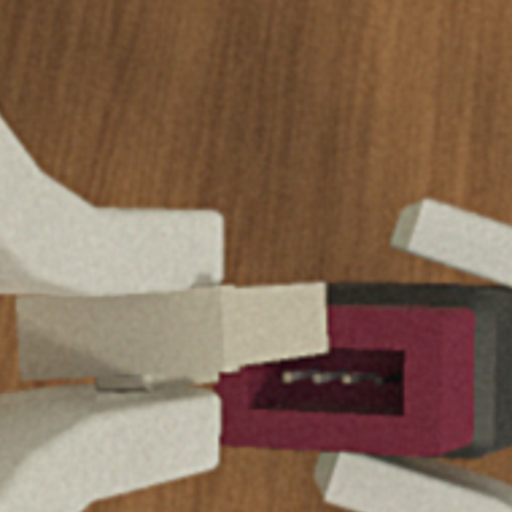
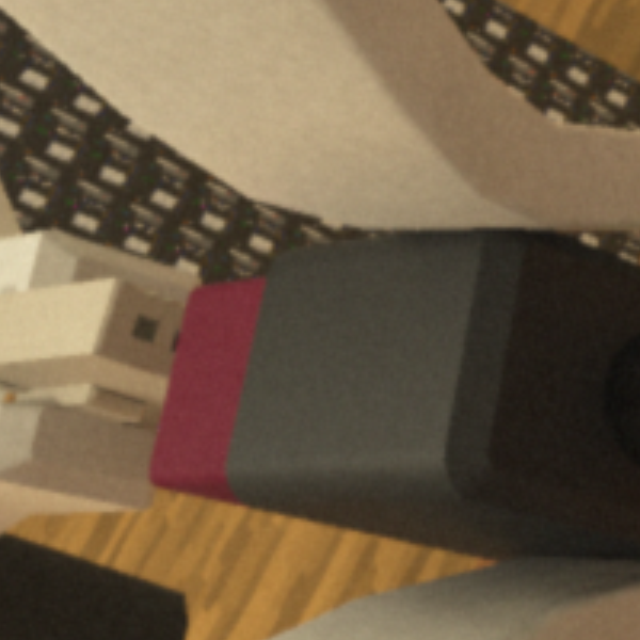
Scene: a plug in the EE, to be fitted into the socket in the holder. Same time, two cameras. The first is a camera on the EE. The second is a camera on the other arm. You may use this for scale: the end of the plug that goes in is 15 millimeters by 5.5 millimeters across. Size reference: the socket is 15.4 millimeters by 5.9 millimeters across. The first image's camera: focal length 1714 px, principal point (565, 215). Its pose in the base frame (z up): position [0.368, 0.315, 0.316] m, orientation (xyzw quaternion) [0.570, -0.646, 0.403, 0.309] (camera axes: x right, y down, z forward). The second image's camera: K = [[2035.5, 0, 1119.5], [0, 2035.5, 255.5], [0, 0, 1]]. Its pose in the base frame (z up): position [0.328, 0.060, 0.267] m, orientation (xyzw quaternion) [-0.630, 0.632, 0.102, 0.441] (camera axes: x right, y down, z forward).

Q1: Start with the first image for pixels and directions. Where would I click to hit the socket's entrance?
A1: (325, 380)

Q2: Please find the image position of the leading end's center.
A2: (243, 321)

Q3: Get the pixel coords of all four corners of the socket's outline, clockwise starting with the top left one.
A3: (248, 344), (405, 350), (404, 416), (247, 409)

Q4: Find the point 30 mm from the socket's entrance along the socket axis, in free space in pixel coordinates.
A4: (153, 413)

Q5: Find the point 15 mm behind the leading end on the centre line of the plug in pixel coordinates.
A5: (147, 331)

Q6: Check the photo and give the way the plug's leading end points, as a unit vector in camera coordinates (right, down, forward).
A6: [0.29, 0.01, 0.96]

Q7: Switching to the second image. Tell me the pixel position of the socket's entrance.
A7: (322, 423)

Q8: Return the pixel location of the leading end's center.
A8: (202, 350)

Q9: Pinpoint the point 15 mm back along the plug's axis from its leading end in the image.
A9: (83, 362)

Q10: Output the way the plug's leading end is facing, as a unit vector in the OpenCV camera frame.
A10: [0.84, -0.09, -0.54]

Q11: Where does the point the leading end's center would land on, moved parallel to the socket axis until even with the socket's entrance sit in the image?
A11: (342, 335)

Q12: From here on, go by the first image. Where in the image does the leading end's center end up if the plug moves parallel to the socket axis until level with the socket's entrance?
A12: (324, 312)

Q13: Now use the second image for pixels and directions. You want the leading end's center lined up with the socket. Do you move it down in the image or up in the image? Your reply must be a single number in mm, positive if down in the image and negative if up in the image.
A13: 6

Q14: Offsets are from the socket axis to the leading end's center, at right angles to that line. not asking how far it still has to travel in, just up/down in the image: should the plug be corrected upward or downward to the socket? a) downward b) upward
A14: a

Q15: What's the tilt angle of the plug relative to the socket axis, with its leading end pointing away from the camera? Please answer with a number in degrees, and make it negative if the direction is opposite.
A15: 0

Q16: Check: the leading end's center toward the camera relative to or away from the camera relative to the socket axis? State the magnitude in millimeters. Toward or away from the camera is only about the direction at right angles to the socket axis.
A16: Away, 2 mm

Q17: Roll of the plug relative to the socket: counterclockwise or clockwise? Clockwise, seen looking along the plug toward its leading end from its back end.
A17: Counterclockwise

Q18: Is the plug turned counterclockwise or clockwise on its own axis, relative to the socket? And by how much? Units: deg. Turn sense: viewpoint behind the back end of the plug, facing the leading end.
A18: Counterclockwise, 4 deg

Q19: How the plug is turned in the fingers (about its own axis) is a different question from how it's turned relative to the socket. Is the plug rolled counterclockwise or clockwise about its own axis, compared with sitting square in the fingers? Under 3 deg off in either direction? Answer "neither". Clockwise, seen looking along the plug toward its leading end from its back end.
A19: Counterclockwise
